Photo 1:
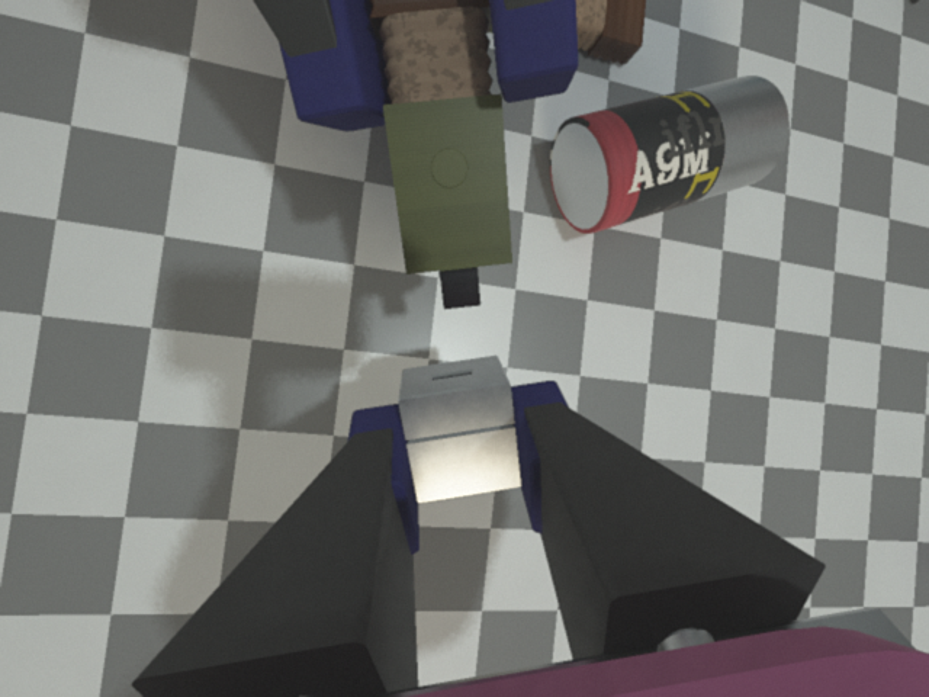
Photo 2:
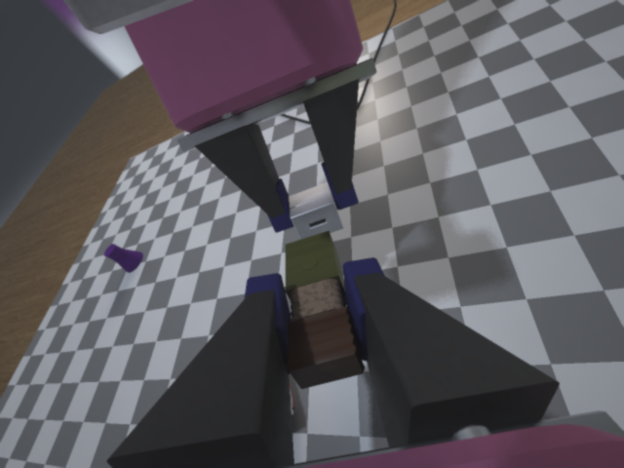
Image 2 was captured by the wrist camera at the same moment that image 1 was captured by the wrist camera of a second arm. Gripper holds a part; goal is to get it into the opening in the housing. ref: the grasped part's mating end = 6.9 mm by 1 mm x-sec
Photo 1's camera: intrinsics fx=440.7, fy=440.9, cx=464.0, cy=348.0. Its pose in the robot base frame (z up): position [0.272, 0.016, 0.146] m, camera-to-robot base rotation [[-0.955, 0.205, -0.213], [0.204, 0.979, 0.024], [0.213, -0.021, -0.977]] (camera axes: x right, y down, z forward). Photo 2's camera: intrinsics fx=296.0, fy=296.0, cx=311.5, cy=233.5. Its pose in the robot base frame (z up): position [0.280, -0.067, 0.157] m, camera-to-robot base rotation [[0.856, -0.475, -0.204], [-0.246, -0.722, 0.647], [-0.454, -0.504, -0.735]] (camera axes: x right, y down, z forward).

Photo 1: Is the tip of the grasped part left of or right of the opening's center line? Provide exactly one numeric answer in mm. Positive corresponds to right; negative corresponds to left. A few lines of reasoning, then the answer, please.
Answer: Tip at (462, 307), opening at (451, 374)
Gap along the axis ≈ 13.9 mm
Pushed straight in, it lands at (471, 376)
Its miss has a component of 19.0 px right
Scale that way ≈ 5.11 px/mm
Offset = 19.0 / 5.11 = 3.7 mm
Final answer: +3.7
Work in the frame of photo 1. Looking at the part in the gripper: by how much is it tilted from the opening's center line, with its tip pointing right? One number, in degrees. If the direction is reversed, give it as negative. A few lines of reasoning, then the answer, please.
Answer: Tip at (462, 307)
30 mm back along its center line: (443, 126)
If it were straight, that would be at (438, 125)
The difference has a component of 5.6 px right
At about 6.21 px/mm, that's 5.6 / 6.21 = 0.9 mm
Its tail end leans asin(0.9 / 30) = 2° that way, so its tip points left
Final answer: -2
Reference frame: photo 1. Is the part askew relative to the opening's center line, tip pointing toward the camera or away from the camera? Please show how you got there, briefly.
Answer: If it were straight, the part would be seen about 76° from end-on
It's seen about 78° from end-on
Its tail end leans 78 - 76 = 2° away from the camera, so its tip points toward the camera
Final answer: toward
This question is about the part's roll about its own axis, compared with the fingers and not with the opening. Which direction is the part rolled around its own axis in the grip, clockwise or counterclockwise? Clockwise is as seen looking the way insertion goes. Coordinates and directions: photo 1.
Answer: counterclockwise
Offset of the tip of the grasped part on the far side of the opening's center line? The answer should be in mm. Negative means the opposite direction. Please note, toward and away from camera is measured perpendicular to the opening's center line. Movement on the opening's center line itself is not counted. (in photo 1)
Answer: -2.5
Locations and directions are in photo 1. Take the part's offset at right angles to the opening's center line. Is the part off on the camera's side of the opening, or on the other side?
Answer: the camera's side
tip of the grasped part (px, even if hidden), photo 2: (310, 238)
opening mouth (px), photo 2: (317, 223)
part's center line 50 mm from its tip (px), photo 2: (323, 343)
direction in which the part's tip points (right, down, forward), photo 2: [-0.07, -0.56, 0.82]
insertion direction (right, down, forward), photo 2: [-0.09, -0.52, 0.85]
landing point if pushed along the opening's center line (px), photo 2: (308, 221)
